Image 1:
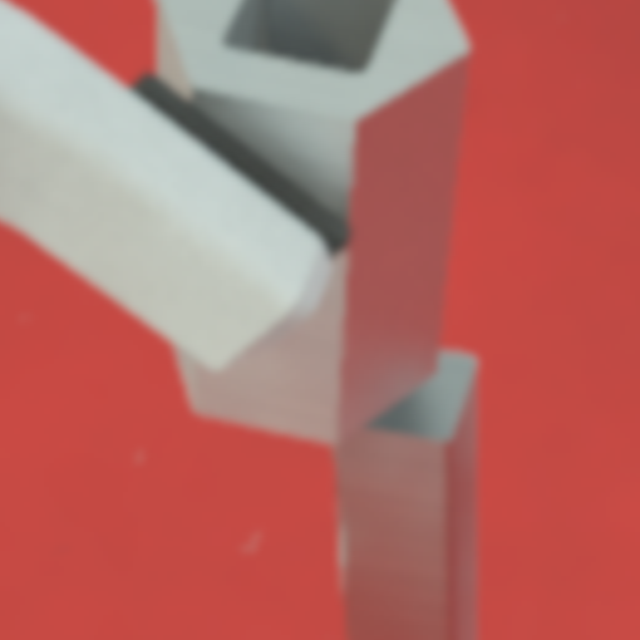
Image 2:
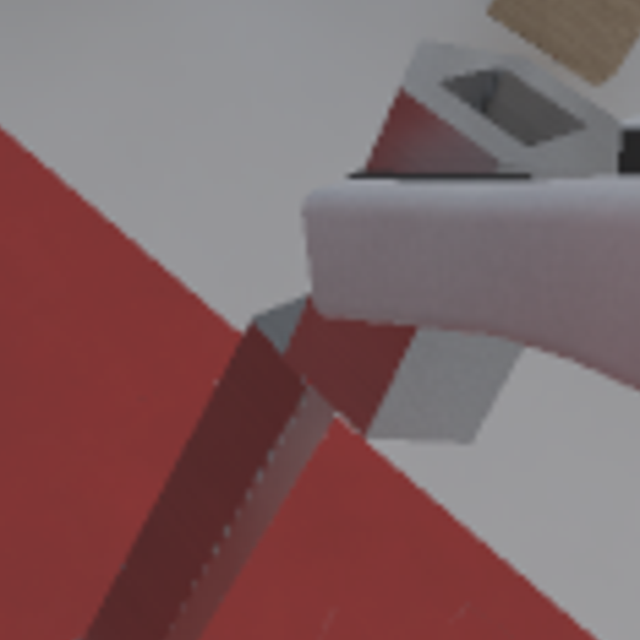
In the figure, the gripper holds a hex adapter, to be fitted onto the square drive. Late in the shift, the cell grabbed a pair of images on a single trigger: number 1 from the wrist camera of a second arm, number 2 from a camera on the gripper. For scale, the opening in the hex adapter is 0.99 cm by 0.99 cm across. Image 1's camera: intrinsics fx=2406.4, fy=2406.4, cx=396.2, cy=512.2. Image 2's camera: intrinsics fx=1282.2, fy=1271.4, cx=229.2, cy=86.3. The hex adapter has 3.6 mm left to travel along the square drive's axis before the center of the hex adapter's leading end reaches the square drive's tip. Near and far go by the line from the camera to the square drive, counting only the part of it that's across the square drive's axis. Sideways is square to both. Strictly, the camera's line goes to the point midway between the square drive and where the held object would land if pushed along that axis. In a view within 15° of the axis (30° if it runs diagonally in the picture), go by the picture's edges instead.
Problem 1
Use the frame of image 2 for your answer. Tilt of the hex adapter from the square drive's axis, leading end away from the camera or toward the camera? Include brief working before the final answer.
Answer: If it were straight, the hex adapter would be seen about 51° from end-on
It's seen about 53° from end-on
Its top leans 53 - 51 = 2° away from the camera, so its leading end points toward the camera
=> toward
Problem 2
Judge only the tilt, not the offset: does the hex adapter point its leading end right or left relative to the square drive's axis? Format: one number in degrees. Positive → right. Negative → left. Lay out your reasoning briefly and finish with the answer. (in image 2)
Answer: Leading end at x=385, y=368
30 mm back along its center line: x=510, y=112
If it were straight, that would be at x=534, y=130
The difference has a component of 29.6 px left
At about 12.19 px/mm, that's 29.6 / 12.19 = 2.4 mm
Its top leans asin(2.4 / 30) = 5° that way, so its leading end points right
=> 5
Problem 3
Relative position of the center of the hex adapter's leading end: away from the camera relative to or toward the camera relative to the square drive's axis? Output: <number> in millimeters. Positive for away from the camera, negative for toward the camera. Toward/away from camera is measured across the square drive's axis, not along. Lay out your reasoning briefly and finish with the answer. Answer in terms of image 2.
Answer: Image 2: leading end at x=385, y=368, square drive at x=312, y=337
Image 1: leading end at x=299, y=345, square drive at x=404, y=388
Let g be the gap along the axis, d the offset away from image 2's camera, and s the offset to the right in image 2
s ≈ 7.6 mm
In image 2 it looks 0.9 mm out along the axis: 0.77 g + 0.64 d - 0.02 s = 0.9
In image 1 it looks 3.6 mm out along the axis: 0.71 g - 0.7 d - 0.1 s = 3.6
Solving: g = 3.6 mm, d = -2.6 mm
=> -2.6
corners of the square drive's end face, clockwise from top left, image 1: x=360, y=337, x=478, y=355, x=450, y=442, x=328, y=422
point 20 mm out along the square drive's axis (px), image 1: x=397, y=187
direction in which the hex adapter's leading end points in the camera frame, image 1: [-0.06, 0.65, 0.75]
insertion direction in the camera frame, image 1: [0.03, 0.67, 0.74]
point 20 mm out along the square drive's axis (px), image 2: x=396, y=190
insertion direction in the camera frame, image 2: [-0.35, 0.78, 0.52]
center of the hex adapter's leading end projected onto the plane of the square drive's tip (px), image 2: x=370, y=393
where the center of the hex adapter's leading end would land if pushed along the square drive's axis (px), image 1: x=302, y=378
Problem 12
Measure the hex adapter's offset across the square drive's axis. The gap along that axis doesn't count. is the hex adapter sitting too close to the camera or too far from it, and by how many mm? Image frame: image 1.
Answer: too far from the camera, 1.8 mm
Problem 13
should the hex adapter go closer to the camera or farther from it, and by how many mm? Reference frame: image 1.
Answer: closer to the camera, 1.8 mm
